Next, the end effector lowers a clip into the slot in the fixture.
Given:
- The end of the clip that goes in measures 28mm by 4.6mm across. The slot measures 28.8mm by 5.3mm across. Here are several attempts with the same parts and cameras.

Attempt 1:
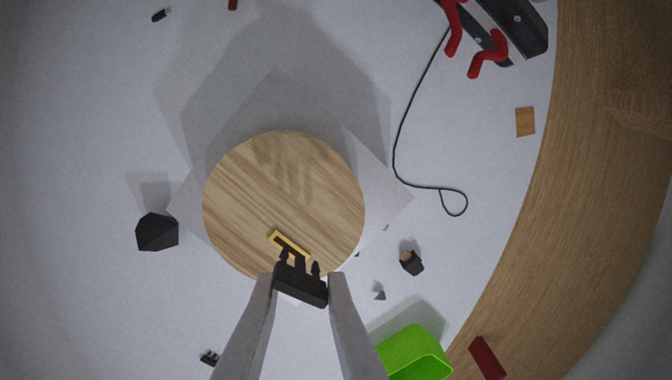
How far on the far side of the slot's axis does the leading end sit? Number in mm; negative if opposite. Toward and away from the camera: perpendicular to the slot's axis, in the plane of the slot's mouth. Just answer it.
-11.0
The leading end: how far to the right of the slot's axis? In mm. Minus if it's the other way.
8.0
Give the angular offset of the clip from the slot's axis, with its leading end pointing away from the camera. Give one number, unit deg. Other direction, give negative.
5
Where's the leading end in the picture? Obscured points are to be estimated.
(299, 256)
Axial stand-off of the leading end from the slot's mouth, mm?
27.6 mm

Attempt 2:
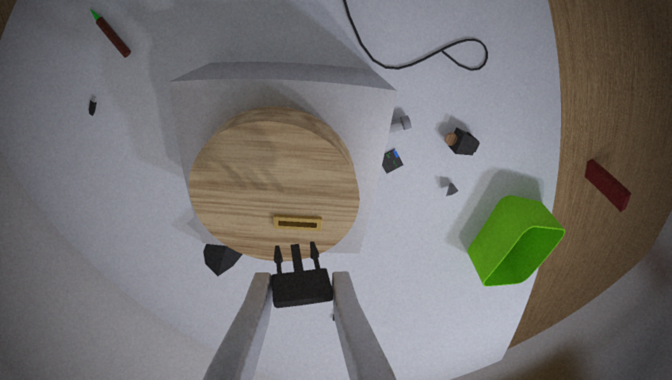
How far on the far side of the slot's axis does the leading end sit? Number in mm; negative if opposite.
-6.7
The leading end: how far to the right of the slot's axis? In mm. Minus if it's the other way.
-0.6
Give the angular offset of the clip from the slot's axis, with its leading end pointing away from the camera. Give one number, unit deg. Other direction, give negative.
6
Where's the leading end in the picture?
(294, 246)
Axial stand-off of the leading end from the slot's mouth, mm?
28.0 mm

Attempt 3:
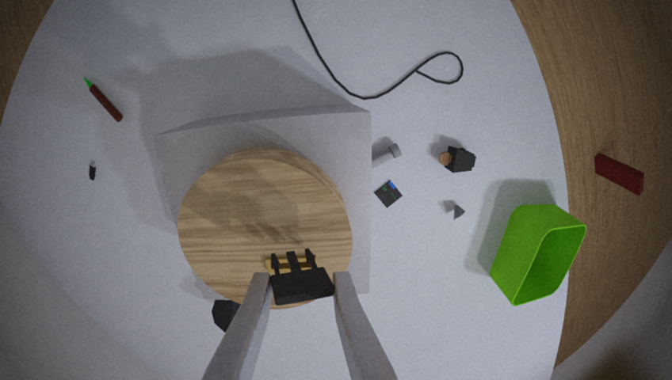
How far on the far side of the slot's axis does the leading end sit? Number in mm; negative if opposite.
-13.6
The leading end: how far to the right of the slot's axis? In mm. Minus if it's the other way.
-1.4
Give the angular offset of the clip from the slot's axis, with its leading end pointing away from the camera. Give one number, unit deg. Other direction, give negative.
6
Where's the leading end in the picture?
(290, 253)
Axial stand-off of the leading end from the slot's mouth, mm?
4.7 mm

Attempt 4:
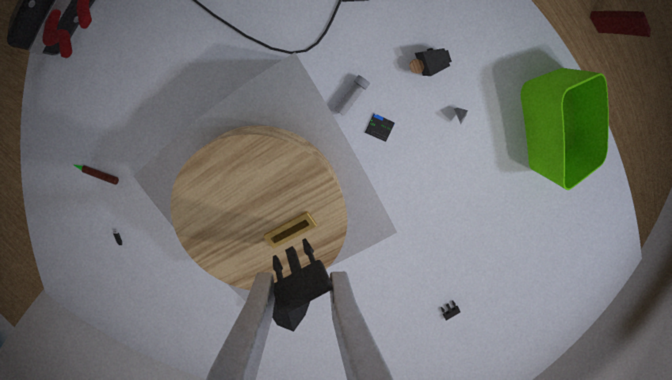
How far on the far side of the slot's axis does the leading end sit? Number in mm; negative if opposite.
7.0
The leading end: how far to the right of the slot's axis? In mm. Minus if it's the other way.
1.5
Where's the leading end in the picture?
(290, 249)
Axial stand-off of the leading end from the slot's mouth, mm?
10.2 mm

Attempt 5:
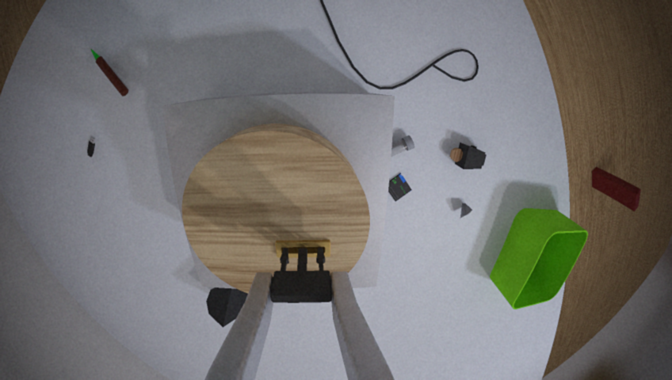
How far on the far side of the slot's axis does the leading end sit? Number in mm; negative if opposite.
0.0
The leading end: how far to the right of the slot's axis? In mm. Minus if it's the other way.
0.0
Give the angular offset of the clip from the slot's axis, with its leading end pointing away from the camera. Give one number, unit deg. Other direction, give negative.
0
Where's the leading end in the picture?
(303, 250)
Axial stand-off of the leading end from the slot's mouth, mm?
0.1 mm
